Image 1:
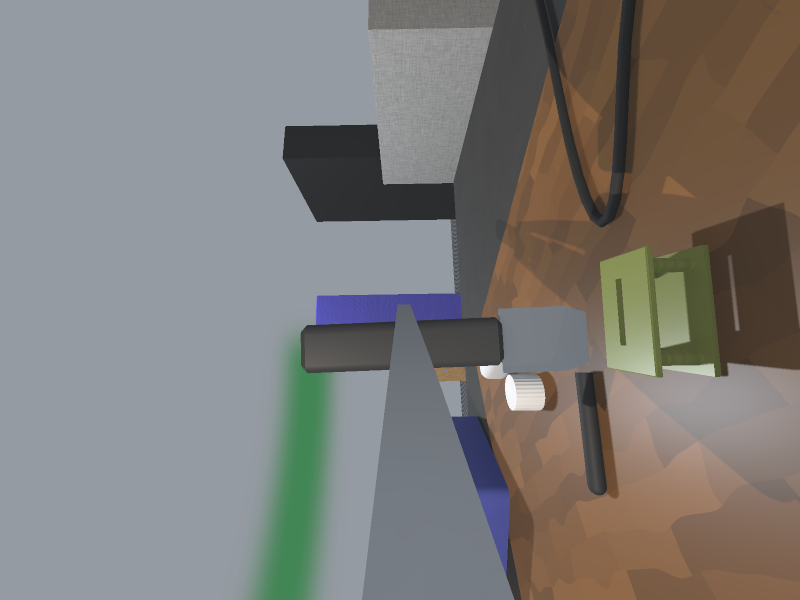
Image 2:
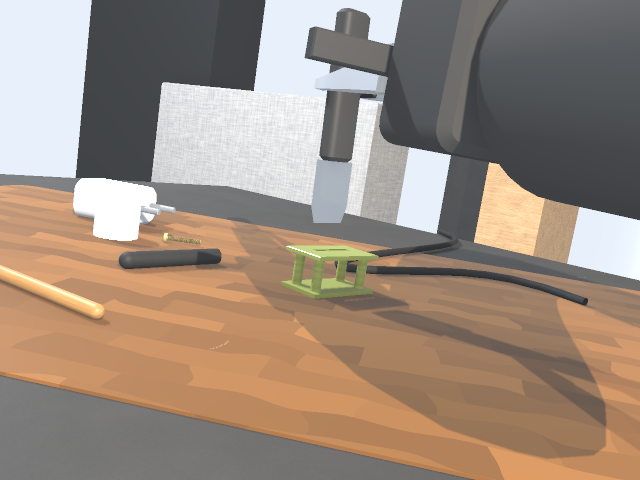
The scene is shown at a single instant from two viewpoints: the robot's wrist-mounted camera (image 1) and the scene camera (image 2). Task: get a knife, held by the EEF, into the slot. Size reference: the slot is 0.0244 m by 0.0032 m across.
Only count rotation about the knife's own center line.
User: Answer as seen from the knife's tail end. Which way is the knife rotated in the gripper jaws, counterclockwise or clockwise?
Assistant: counterclockwise
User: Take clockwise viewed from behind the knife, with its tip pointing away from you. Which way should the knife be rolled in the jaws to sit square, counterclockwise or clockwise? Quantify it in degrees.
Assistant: clockwise, 23.3 deg
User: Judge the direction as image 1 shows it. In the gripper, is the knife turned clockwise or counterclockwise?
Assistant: counterclockwise
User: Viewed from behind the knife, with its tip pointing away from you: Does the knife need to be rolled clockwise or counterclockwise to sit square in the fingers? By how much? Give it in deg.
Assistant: clockwise, 23.3 deg
